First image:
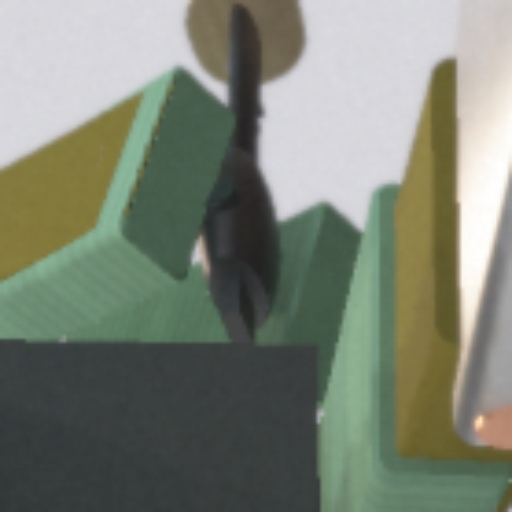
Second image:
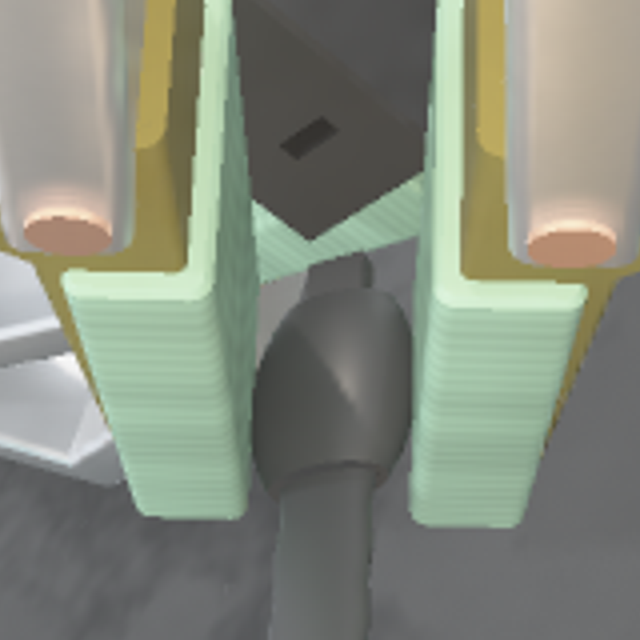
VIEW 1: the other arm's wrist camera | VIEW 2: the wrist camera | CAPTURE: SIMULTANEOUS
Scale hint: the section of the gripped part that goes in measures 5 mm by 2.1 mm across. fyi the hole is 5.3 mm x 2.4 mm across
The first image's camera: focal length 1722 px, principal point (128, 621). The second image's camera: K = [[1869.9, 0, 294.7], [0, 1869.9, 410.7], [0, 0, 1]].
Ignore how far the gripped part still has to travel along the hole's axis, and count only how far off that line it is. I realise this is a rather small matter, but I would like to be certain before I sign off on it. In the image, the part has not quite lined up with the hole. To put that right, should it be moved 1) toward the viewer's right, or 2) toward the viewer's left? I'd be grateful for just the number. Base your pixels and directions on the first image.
2
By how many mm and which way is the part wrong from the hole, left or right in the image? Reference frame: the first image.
3 mm right
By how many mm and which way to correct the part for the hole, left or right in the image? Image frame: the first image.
3 mm left
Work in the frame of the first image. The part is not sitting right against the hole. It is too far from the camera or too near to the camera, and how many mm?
Too far from the camera, by 2 mm.
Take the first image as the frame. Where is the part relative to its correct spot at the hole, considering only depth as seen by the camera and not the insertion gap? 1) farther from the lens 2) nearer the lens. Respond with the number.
1
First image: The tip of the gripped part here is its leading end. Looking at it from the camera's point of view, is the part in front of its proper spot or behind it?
behind
